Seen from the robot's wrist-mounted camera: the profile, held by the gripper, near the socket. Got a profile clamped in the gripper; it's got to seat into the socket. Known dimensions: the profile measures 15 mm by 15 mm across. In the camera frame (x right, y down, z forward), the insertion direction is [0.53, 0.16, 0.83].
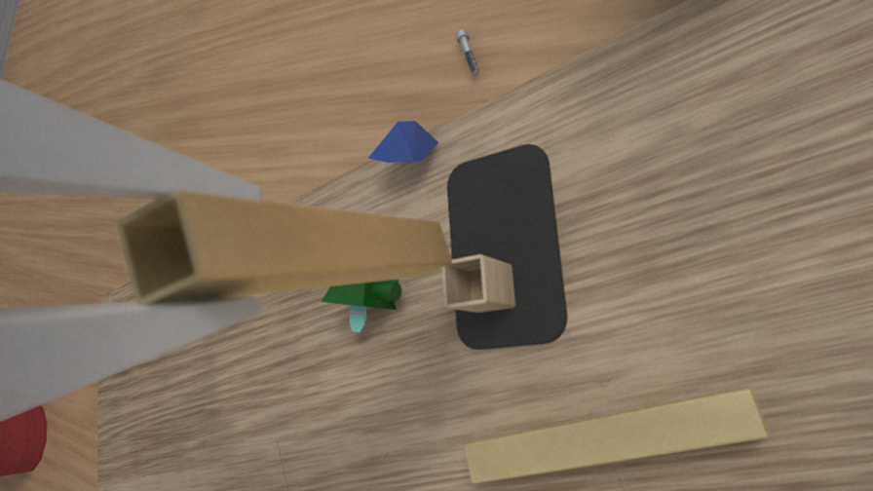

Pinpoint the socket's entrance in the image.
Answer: (463, 281)
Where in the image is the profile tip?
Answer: (426, 249)
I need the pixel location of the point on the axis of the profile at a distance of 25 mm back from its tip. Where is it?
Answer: (391, 249)
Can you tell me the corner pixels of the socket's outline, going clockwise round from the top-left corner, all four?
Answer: (444, 264), (480, 258), (483, 299), (447, 304)
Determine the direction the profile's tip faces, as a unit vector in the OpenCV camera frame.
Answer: [0.39, 0.00, 0.92]
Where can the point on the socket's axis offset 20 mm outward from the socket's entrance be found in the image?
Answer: (435, 275)
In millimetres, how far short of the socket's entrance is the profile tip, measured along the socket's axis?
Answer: 32.2 mm
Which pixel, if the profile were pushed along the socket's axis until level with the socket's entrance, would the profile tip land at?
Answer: (472, 263)
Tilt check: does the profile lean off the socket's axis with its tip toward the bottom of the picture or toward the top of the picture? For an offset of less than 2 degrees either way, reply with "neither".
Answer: Up
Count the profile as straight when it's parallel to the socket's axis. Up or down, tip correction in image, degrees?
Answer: Down 7°
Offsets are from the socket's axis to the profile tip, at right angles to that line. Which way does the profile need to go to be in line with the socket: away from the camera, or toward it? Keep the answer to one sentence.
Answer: It needs to go away from the camera.
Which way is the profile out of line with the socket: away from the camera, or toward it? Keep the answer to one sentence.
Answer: It is out of line toward the camera.
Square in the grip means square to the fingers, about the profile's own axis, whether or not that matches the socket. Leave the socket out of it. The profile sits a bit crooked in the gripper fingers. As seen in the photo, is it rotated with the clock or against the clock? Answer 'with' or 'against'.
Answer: against
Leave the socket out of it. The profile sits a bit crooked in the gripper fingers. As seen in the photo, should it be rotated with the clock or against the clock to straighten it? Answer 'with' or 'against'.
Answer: with
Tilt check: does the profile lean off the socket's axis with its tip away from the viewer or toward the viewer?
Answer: Away
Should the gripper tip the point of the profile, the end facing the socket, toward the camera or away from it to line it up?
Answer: Toward the camera
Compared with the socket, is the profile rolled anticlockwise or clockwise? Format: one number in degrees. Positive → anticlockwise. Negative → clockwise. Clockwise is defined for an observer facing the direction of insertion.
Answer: 10
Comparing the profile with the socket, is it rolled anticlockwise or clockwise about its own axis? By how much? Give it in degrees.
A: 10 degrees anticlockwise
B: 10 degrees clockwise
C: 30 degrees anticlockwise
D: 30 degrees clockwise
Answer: A
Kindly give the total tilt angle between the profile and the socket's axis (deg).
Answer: 13
